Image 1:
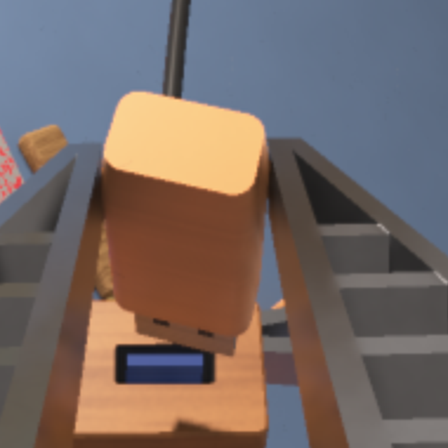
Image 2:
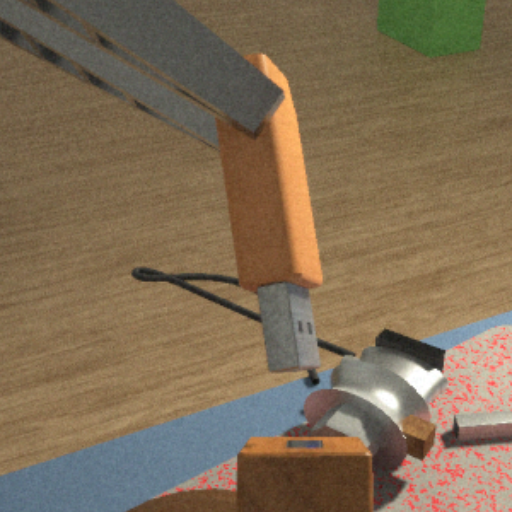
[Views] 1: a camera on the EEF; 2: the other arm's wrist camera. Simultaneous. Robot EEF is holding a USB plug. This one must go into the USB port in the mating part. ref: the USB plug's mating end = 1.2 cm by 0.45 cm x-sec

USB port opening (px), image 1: (165, 363)
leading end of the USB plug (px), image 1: (188, 327)
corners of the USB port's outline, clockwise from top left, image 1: (114, 343), (214, 343), (216, 383), (113, 384)
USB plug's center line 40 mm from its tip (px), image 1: (185, 164)
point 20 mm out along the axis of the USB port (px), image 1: (168, 272)
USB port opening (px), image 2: (304, 443)
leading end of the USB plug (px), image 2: (296, 370)
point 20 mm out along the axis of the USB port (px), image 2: (304, 304)
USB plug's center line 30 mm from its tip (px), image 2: (265, 167)
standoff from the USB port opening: 10.5 mm
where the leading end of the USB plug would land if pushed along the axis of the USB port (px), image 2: (296, 445)
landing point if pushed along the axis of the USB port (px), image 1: (185, 372)
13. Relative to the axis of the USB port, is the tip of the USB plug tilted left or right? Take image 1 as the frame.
right
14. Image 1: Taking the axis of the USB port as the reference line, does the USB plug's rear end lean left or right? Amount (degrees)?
left, 2°
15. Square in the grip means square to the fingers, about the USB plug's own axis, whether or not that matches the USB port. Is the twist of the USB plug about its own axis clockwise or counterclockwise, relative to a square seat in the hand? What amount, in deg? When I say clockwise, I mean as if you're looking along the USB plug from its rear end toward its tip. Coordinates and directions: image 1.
clockwise, 15°
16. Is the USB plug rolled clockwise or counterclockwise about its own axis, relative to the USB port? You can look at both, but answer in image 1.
clockwise
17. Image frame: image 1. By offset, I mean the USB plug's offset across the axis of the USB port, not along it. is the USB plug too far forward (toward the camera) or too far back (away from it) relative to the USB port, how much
too far forward, 1.0 mm
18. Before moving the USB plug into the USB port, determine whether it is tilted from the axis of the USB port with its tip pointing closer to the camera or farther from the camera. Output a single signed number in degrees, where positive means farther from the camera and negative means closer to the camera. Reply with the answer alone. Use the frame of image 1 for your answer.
9
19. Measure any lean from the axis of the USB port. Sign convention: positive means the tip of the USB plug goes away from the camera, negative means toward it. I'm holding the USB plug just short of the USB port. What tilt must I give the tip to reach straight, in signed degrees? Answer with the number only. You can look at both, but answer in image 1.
-9
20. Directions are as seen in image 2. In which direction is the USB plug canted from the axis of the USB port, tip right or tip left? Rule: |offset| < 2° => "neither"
right
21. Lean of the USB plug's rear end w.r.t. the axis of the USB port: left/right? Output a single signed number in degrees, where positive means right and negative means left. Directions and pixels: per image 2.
-9
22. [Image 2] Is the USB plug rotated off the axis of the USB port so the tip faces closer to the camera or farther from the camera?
closer
